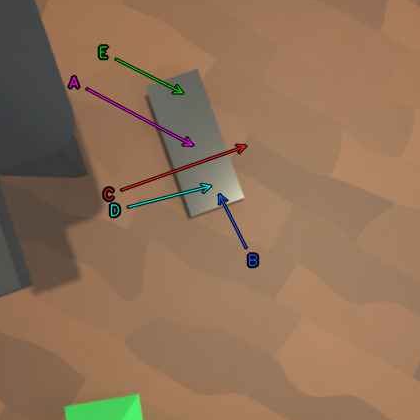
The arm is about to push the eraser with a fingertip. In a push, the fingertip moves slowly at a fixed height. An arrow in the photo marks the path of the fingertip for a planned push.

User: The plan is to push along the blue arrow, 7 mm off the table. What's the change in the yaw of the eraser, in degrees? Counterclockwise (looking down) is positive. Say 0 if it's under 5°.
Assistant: 0
